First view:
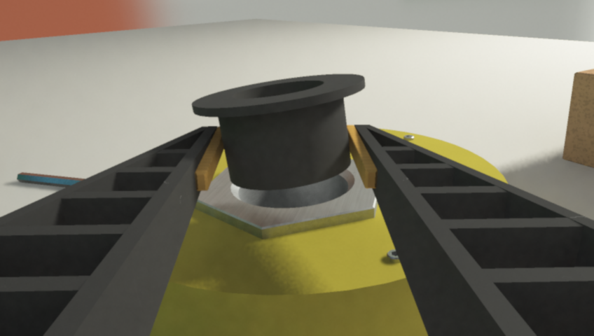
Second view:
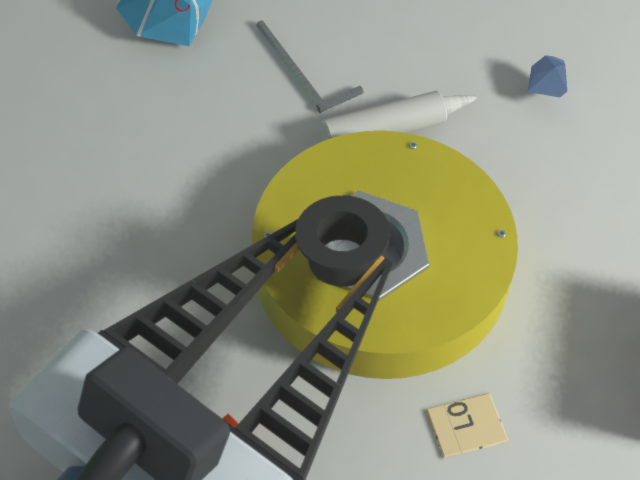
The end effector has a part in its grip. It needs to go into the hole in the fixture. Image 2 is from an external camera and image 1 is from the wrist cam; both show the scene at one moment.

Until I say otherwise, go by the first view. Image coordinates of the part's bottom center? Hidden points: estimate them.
[290, 168]

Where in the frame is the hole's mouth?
[292, 181]

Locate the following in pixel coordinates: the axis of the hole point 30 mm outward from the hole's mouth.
[285, 85]

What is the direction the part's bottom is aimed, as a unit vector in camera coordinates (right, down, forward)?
[0.14, 0.95, 0.29]

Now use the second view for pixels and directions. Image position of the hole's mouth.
[368, 242]

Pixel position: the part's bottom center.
[342, 259]

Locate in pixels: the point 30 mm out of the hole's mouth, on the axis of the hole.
[371, 206]

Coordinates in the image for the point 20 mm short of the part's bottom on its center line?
[342, 231]

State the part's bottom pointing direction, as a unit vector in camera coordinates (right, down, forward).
[0.00, 0.62, 0.78]

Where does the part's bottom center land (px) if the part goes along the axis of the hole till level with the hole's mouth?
[341, 273]

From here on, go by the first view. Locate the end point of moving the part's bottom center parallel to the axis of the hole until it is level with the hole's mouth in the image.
[293, 212]

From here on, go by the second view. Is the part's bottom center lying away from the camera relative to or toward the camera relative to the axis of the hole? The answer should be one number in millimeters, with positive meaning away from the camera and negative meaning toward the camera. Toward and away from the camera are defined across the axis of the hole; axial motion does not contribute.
-18.5

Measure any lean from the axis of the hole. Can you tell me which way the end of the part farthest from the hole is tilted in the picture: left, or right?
Left

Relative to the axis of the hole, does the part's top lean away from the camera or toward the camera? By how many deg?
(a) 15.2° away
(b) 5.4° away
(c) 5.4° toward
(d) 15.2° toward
b

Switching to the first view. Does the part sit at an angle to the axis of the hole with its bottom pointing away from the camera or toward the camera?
Toward

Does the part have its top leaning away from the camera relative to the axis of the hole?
Yes
